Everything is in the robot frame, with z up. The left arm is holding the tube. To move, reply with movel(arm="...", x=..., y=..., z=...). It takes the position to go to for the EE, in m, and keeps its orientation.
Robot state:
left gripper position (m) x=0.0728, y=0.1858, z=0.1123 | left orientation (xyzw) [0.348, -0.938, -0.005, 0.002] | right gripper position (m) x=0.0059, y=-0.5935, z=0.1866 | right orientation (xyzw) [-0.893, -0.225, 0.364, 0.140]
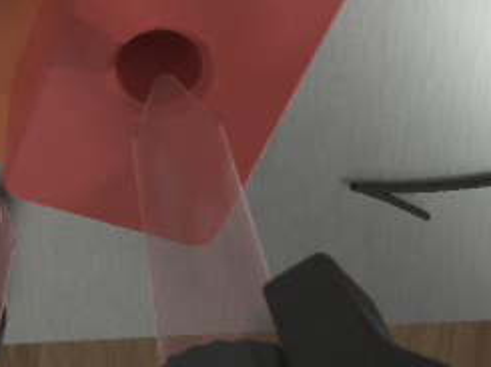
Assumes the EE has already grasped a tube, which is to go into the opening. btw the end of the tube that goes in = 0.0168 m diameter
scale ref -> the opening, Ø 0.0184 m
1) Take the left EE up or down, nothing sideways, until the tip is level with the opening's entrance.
movel(arm="left", x=0.0728, y=0.1858, z=0.1107)
